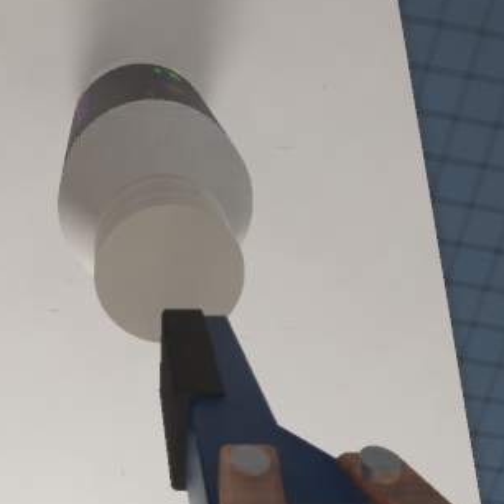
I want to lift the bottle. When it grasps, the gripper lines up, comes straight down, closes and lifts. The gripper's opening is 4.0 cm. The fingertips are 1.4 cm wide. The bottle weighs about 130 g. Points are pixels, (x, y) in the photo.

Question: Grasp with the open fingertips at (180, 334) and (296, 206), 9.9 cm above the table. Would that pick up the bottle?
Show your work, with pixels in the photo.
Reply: Way in: clear.
The fingers overlap it by 0.5 cm from their tips.
They meet a corner or a slope.
That's too steep for friction to hold.
Answer: No.
